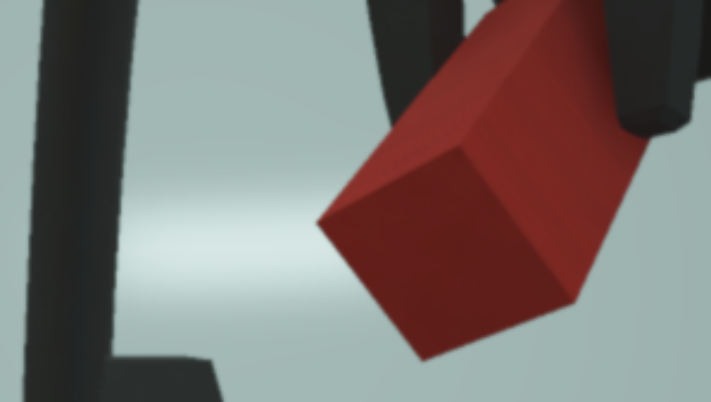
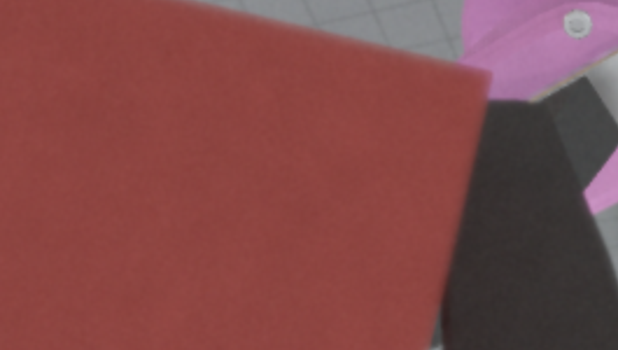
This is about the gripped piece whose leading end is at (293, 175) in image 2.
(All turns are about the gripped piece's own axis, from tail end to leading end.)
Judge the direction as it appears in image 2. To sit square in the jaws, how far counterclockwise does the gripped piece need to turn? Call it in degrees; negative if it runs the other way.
13.5
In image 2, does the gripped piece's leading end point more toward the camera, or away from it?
away
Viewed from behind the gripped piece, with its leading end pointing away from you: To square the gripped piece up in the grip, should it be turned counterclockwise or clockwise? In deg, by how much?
counterclockwise, 13.5 degrees
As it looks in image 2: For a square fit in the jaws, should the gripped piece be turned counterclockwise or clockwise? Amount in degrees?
counterclockwise, 13.5 degrees
